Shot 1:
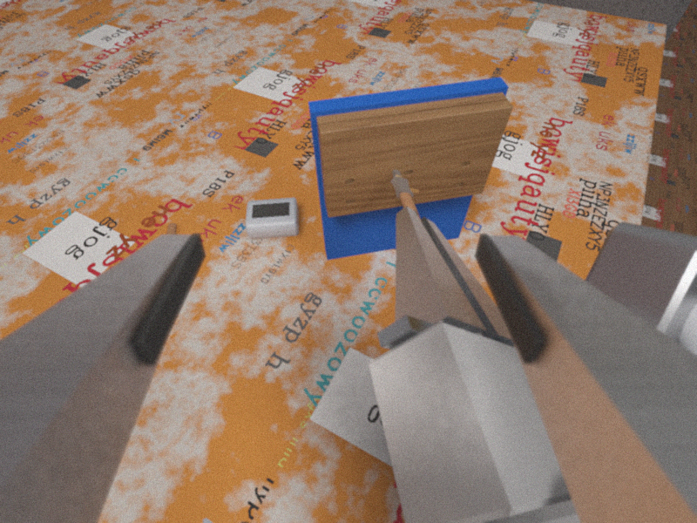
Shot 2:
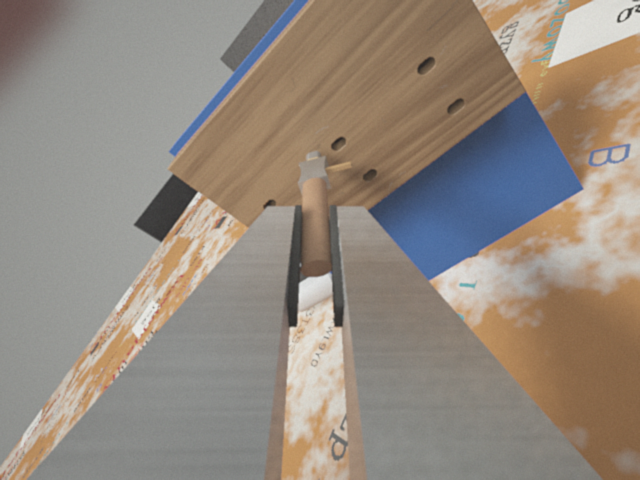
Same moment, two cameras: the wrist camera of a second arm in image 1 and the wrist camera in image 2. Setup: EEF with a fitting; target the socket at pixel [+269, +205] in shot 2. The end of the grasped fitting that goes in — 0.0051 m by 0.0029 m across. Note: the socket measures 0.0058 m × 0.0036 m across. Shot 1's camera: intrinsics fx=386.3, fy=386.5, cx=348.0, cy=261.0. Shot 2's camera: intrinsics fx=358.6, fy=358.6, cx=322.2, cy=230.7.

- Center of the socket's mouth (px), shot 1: (349, 181)
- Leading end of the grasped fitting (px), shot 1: (395, 171)
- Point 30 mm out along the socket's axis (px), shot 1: (360, 218)
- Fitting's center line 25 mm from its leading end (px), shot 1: (407, 202)
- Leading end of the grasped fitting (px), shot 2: (313, 154)
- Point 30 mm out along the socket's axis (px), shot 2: (260, 257)
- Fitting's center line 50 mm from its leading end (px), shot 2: (316, 251)
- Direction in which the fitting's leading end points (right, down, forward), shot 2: [-0.03, -0.62, 0.78]
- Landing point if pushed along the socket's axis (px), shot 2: (313, 153)
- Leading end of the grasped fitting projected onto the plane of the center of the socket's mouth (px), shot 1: (395, 170)
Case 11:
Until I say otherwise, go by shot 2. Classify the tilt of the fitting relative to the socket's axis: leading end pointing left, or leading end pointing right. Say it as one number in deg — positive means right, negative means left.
-1
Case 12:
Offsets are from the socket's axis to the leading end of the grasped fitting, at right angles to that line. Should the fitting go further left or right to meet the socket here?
left
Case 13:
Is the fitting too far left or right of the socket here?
right
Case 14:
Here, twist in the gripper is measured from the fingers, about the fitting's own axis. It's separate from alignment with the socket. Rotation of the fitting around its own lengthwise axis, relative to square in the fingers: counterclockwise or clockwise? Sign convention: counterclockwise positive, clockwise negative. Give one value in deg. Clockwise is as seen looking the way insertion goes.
16
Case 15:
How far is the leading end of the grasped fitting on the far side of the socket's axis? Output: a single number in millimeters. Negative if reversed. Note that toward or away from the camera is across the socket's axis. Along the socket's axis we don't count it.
-23.7
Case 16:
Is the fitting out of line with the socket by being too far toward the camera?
Yes
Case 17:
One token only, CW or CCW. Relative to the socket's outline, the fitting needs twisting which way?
CCW
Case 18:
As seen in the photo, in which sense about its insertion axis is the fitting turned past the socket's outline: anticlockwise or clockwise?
clockwise
